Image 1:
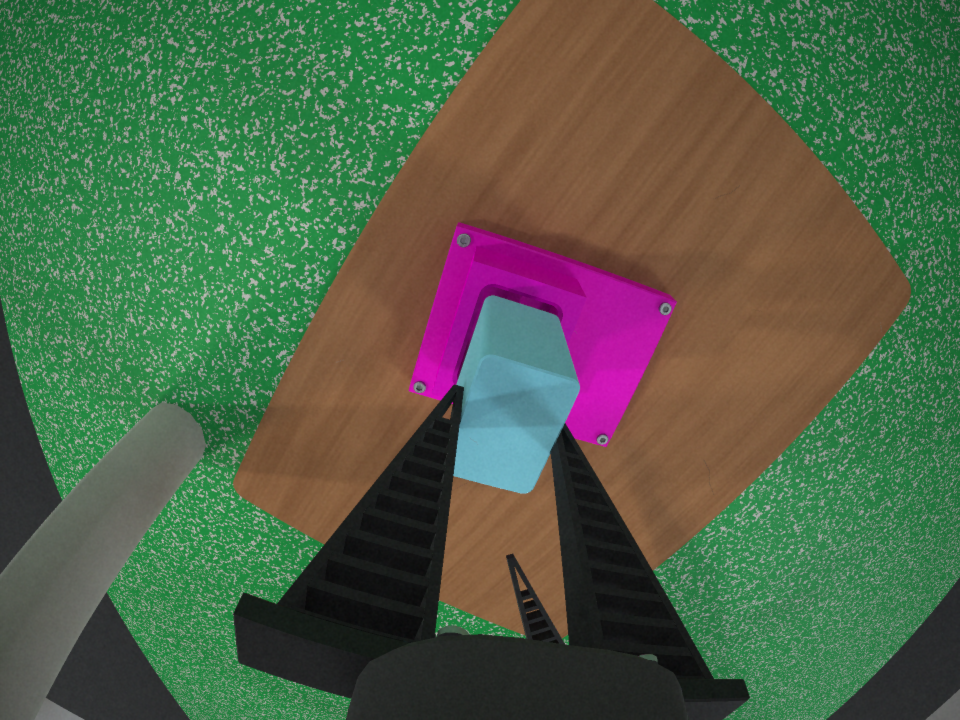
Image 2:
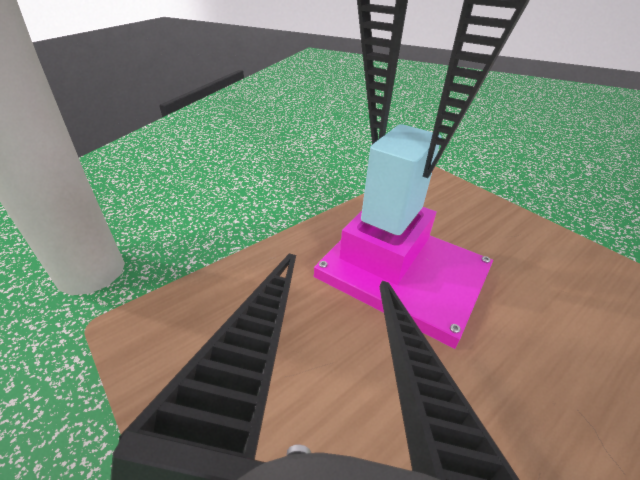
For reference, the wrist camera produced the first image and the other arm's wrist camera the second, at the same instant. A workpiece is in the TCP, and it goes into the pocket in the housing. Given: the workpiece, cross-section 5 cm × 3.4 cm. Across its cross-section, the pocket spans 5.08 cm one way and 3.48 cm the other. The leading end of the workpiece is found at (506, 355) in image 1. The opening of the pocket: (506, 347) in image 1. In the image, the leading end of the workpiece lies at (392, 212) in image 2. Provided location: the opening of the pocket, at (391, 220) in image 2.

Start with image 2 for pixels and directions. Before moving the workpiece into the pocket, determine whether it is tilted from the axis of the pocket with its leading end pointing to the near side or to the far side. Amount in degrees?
0°
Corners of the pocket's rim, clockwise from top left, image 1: (486, 285), (561, 309), (523, 404), (454, 383)
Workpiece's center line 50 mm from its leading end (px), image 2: (404, 155)
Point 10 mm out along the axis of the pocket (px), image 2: (393, 210)
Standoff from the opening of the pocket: 0.0080 m
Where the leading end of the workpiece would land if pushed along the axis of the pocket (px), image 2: (391, 220)
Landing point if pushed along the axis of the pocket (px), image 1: (506, 348)
